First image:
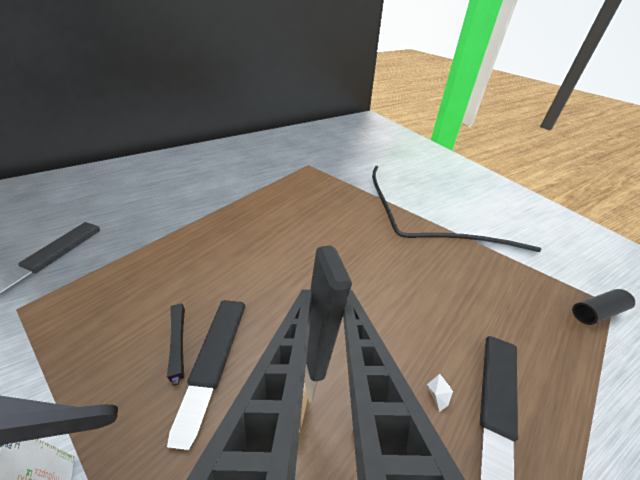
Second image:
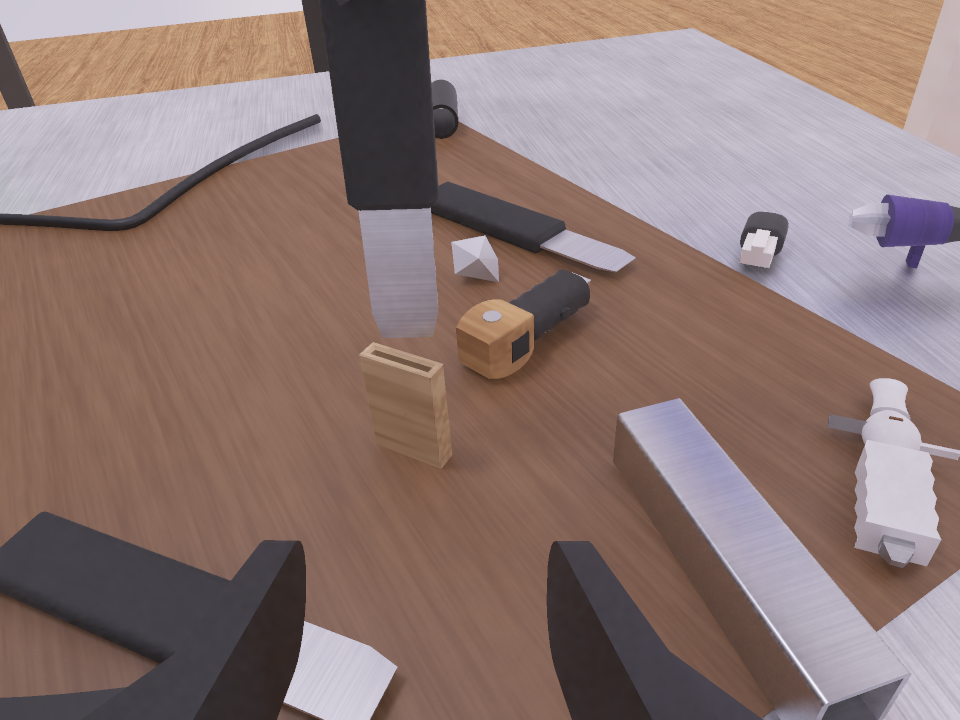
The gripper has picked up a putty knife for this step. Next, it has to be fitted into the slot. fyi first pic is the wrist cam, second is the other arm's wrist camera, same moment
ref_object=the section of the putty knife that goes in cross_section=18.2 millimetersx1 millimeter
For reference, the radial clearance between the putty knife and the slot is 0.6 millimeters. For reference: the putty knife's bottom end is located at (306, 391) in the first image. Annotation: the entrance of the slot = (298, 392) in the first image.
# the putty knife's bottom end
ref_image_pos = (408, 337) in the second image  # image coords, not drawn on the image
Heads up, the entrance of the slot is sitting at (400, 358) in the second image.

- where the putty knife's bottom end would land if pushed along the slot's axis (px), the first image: (306, 393)

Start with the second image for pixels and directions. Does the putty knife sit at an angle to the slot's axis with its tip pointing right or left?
left
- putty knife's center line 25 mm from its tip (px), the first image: (310, 372)

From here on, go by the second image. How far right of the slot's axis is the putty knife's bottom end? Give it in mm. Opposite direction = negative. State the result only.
2.9

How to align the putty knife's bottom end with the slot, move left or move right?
left

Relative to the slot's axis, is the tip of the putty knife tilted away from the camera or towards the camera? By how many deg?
5.4 degrees towards

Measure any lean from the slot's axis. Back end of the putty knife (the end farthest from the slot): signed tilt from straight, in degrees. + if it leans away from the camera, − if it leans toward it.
5.4°
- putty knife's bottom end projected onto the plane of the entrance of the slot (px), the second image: (409, 347)

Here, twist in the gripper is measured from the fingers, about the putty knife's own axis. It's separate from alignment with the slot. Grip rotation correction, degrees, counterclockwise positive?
-17.8°
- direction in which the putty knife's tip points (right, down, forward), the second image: [0.04, 0.84, 0.54]
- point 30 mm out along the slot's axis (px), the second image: (386, 263)
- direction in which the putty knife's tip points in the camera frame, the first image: [-0.12, 0.75, 0.65]
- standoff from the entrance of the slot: 3.7 mm

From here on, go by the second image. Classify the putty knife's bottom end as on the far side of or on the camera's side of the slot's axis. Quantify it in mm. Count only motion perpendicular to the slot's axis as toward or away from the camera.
4.4 mm to the far side

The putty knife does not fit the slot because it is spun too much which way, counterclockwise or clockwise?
counterclockwise
